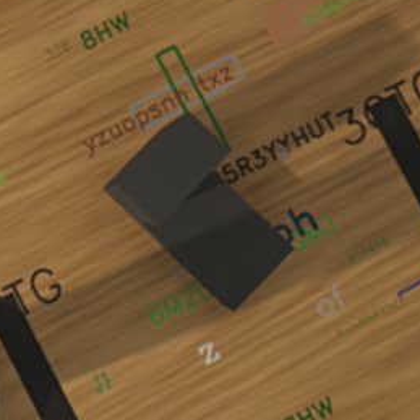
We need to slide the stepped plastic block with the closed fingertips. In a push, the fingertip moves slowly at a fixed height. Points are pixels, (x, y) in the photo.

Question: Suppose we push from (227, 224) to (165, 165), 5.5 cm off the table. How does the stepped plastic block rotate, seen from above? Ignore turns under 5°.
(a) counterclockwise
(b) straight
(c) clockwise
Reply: b
